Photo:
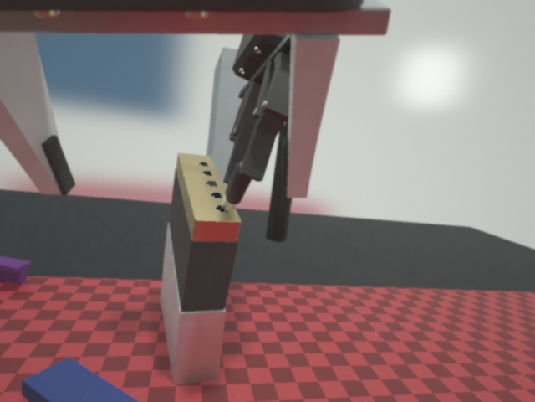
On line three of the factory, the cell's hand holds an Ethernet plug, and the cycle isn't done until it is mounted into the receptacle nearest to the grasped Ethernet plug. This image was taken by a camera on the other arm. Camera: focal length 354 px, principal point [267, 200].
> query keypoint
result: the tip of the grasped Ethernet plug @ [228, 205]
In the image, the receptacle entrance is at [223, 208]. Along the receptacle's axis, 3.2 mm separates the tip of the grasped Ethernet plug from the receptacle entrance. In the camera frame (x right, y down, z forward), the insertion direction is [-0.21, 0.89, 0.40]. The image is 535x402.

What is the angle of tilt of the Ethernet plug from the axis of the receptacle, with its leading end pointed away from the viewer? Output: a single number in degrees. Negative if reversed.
32

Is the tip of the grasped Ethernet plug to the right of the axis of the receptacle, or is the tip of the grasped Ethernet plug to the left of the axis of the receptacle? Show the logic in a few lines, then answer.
Leading end at [228, 205], receptacle at [223, 208]
Gap along the axis ≈ 3.2 mm
Pushed straight in, it lands at [227, 209]
Its miss has a component of 4.7 px to the right
Scale that way ≈ 1.31 px/mm
Offset = 4.7 / 1.31 = 3.6 mm
=> Right

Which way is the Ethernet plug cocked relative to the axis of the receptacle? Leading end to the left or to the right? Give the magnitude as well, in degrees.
8 deg left
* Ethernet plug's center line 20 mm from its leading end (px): [234, 192]
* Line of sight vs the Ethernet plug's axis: 33 deg
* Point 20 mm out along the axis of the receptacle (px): [227, 185]
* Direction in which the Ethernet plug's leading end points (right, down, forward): [-0.32, 0.50, 0.80]
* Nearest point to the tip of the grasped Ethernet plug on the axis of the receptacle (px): [223, 205]
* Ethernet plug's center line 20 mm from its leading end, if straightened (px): [232, 182]
